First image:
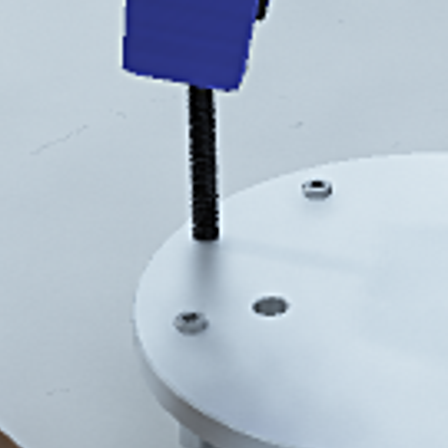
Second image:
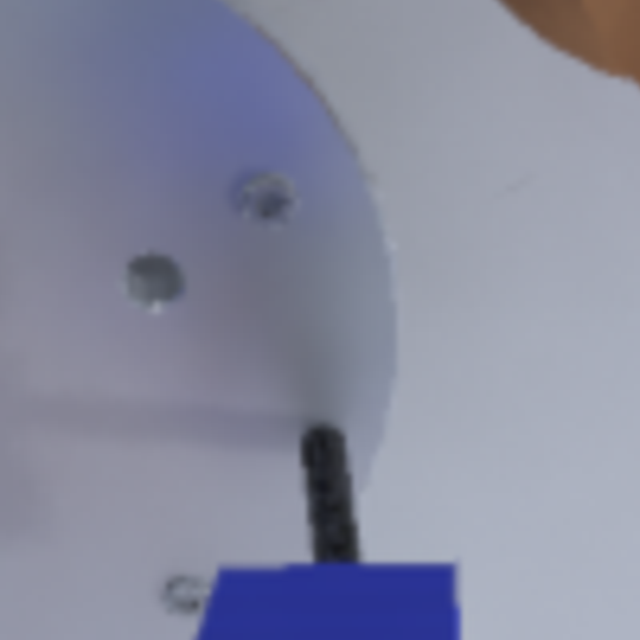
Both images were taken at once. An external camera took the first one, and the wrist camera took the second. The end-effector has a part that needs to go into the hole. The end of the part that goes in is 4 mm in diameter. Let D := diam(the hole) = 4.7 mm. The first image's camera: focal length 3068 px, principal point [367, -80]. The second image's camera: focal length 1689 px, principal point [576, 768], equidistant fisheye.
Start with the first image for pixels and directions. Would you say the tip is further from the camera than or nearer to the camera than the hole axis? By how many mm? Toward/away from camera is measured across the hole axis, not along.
19.1 mm further
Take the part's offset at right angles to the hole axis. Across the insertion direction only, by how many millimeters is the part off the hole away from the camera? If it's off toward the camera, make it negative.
+19.1 mm
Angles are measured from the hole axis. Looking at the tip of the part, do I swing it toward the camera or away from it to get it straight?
Away
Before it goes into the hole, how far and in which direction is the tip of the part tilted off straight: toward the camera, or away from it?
7° toward the camera
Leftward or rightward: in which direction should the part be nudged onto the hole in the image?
Rightward
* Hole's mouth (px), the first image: [270, 305]
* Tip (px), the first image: [205, 237]
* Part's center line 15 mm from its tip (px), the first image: [202, 139]
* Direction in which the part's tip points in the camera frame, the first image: [0.02, 0.96, 0.29]
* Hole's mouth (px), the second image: [152, 281]
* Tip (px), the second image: [322, 439]
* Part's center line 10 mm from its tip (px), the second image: [332, 520]
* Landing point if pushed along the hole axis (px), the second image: [322, 437]
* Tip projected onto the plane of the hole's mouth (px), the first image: [205, 239]
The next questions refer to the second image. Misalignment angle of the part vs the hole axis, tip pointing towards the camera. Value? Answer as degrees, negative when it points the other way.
7
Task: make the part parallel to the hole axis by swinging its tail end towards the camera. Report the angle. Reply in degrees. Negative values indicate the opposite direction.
7
